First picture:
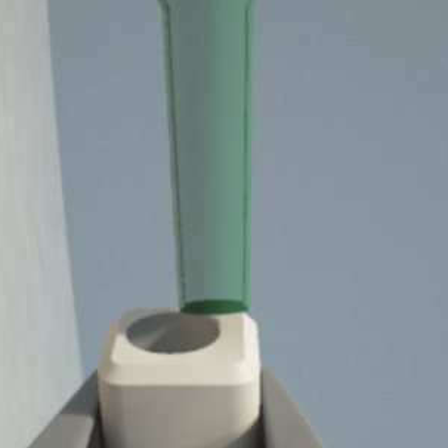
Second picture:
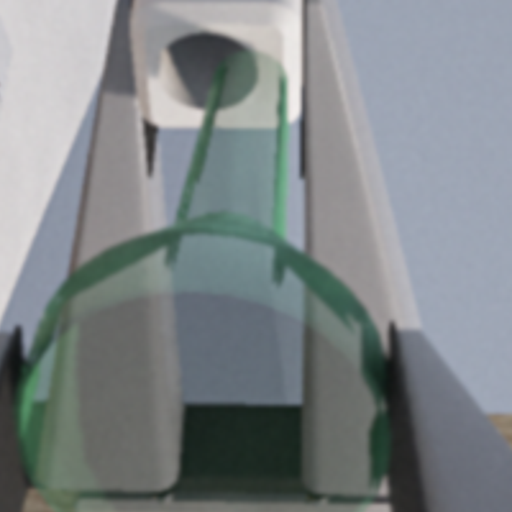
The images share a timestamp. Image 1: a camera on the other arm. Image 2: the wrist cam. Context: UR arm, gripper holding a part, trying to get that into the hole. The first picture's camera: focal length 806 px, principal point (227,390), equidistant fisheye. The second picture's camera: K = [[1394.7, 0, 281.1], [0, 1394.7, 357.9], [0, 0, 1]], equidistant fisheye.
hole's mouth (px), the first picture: (172,332)
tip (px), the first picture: (214,309)
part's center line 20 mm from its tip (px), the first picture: (211,184)
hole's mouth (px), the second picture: (207,72)
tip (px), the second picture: (251,84)
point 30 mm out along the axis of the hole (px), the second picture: (194,215)
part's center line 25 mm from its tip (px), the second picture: (239,166)
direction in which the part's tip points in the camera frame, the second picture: [0.04, -0.60, 0.80]
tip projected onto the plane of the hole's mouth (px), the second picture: (252,68)
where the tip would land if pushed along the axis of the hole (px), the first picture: (214,329)
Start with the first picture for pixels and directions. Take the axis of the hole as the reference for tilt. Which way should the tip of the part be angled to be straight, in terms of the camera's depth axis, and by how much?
Away from the camera, 14.9°
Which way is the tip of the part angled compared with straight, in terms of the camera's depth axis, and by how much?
Toward the camera, 14.9°
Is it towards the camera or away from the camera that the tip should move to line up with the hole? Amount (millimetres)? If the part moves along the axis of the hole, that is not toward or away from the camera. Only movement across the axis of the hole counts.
0.5 mm towards
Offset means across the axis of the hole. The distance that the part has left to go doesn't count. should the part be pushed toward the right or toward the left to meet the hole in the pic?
toward the left
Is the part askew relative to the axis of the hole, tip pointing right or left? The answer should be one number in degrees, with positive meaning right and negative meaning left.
0.5
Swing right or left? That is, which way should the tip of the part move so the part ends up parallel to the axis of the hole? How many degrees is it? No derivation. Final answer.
0.5° left
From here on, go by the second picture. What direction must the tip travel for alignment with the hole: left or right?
left
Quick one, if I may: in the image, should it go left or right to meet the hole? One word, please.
left
